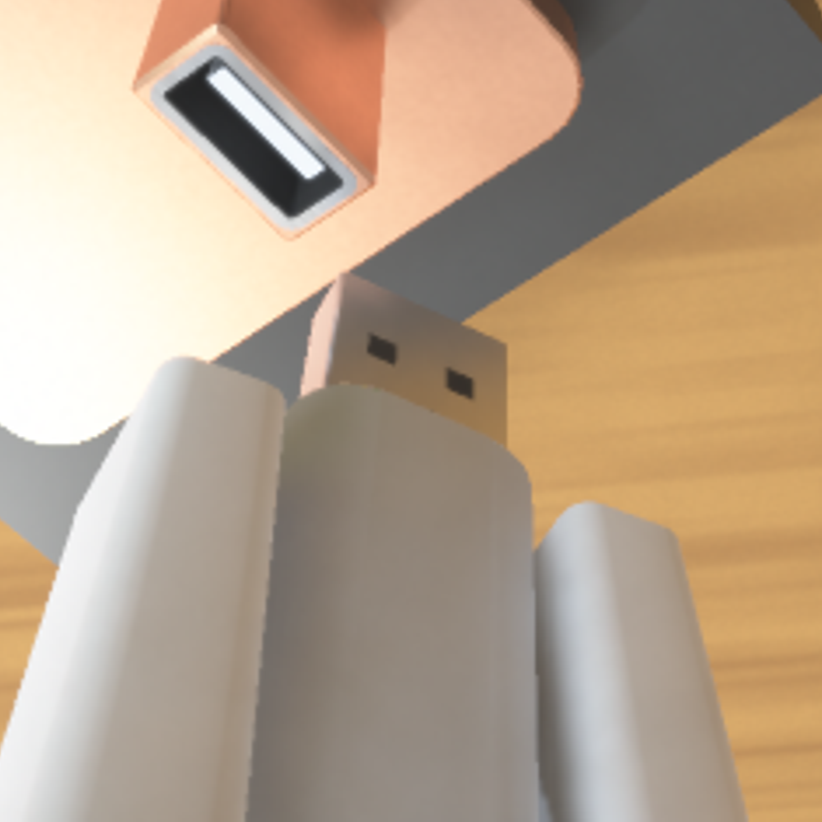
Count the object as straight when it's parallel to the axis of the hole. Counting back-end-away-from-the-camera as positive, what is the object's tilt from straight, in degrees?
-2 degrees
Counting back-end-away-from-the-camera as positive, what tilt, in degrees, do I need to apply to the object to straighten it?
2 degrees
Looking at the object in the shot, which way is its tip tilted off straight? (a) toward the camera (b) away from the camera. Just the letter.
b
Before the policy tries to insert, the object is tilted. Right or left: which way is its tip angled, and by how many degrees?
Right, 2 degrees
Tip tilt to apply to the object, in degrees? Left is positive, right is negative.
+2°
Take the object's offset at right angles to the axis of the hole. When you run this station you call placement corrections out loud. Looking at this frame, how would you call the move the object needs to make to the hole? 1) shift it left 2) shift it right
1
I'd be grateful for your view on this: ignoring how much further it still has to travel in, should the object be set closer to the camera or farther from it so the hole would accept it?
closer
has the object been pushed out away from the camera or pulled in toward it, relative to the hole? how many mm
pushed out away from the camera, 12 mm
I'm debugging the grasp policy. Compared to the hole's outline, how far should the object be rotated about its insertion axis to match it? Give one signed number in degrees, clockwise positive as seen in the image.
24°
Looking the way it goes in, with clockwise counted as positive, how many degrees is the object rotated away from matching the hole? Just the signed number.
-24
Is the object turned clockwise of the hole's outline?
No.
